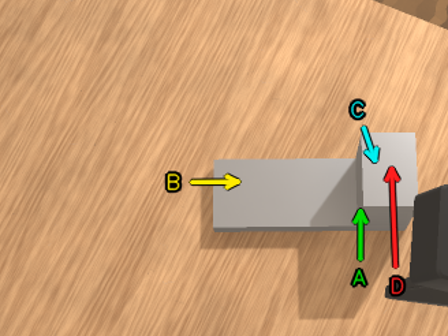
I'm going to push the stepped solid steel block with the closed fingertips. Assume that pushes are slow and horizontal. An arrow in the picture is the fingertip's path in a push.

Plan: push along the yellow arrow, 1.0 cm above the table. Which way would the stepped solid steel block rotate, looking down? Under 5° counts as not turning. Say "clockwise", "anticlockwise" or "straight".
straight
